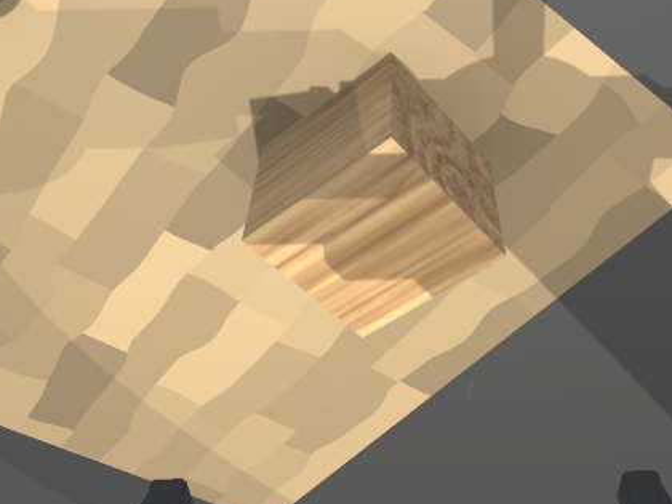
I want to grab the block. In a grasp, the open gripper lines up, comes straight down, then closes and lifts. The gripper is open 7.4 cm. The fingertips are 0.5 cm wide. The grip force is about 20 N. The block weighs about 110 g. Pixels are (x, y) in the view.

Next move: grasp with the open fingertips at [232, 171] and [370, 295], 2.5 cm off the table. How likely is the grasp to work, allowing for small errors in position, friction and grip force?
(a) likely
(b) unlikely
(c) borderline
c
